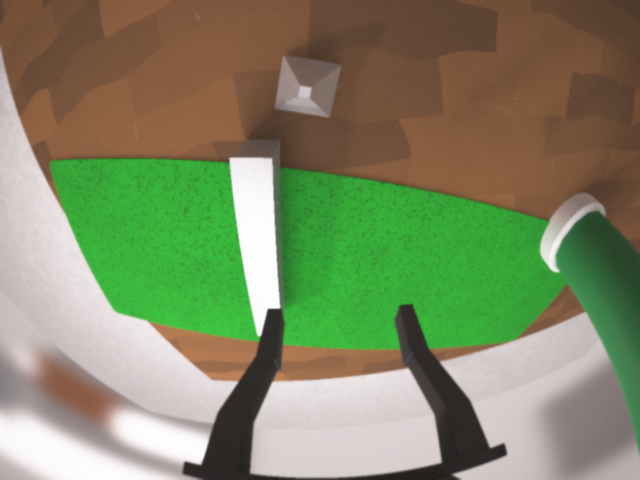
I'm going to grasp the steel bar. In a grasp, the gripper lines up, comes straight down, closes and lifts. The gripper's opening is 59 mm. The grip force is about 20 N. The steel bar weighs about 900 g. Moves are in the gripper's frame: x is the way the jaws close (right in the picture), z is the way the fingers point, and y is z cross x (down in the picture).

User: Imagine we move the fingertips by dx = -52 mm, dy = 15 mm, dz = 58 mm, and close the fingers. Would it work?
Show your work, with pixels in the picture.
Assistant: Open fingertips: (224, 261) and (303, 260)
Their height above the table: 18 mm
Way in: clear.
The fingers overlap it by 14 mm from their tips.
Width at the pads: 23 mm
Once gripped, the pads press on it about 5° from head-on.
Weight: about 900 g
Center of mass: (264, 258), 1 mm horizontally from the middle of where it's gripped
The pads can hold that.
Answer: Yes
